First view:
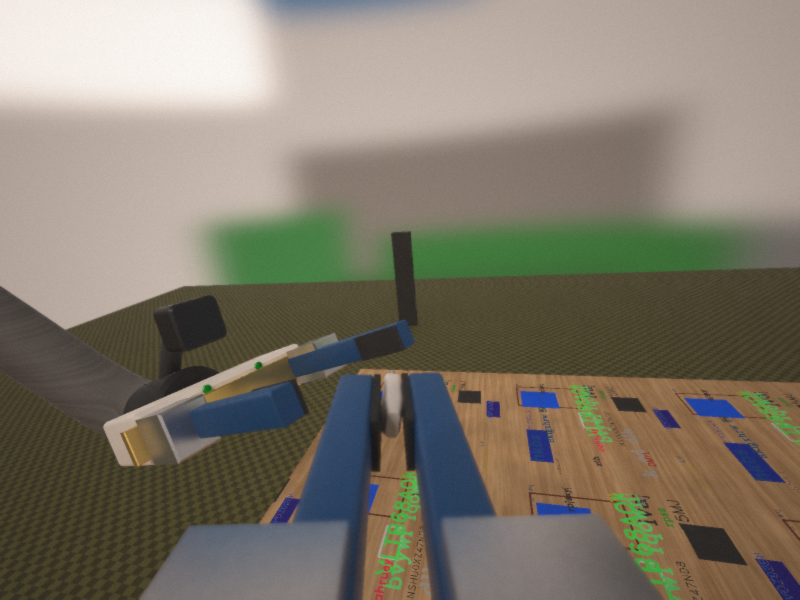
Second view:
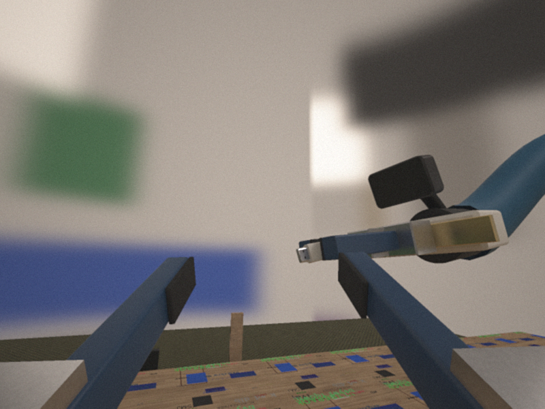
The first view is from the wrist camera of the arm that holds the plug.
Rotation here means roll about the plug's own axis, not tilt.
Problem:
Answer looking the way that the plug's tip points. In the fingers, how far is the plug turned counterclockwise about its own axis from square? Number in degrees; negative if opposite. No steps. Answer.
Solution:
-8
